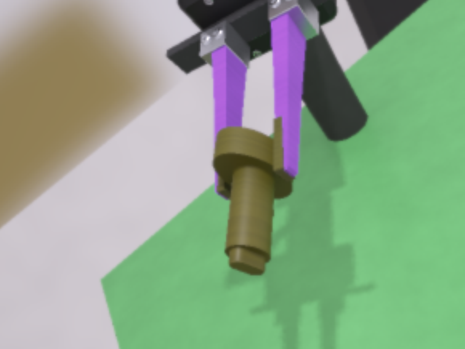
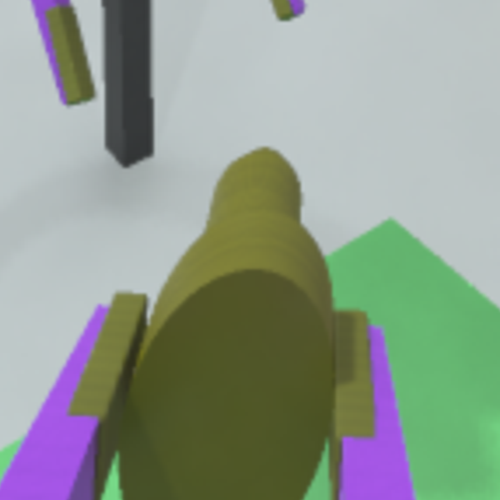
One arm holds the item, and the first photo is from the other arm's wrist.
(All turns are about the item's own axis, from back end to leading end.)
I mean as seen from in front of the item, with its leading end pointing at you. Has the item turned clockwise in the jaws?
no
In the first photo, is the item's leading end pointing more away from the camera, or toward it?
toward
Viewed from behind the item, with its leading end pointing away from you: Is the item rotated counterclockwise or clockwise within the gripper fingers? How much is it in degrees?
clockwise, 14°
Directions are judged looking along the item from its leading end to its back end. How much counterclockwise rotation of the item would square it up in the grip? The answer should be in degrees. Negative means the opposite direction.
-14
